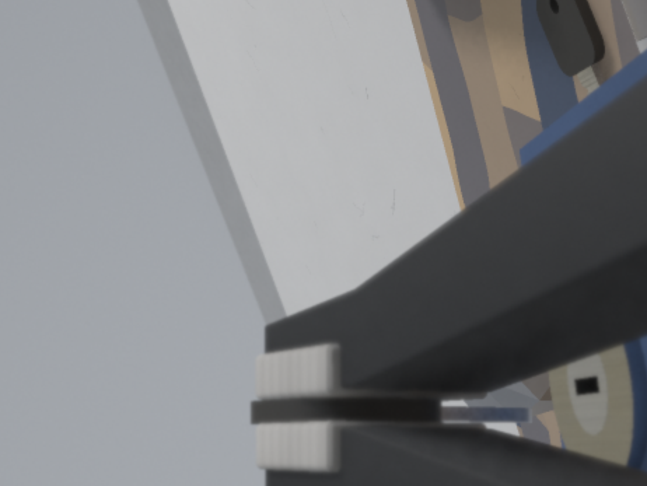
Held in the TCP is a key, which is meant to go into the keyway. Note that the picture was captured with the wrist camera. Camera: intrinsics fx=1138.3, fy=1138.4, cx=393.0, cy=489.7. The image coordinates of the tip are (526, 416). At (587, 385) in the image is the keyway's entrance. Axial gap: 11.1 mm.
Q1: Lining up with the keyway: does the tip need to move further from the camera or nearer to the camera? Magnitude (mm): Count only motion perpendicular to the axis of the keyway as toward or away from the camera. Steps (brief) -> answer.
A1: Tip at (526, 416), keyway at (587, 385)
Gap along the axis ≈ 11.1 mm
Pushed straight in, it lands at (598, 404)
Its miss has a component of 9.0 px nearer to the camera
Scale that way ≈ 2.67 px/mm
Offset = 9.0 / 2.67 = 3.4 mm
=> 3.4 mm further

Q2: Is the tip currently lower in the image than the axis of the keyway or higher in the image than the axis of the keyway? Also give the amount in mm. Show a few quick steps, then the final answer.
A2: Tip at (526, 416), keyway at (587, 385)
Gap along the axis ≈ 11.1 mm
Pushed straight in, it lands at (598, 404)
Its miss has a component of 20.1 px toward the bottom of the picture
Scale that way ≈ 6.92 px/mm
Offset = 20.1 / 6.92 = 2.9 mm
=> 2.9 mm lower

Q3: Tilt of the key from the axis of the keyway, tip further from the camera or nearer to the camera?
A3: further

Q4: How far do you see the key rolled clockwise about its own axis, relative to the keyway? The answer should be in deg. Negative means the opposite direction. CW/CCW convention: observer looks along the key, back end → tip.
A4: 2
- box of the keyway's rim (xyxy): [574, 375, 600, 395]
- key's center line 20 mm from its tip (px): (407, 413)
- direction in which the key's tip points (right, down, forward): [0.85, -0.02, 0.53]
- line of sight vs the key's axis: 51°
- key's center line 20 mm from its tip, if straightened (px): (389, 437)
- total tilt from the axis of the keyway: 22°
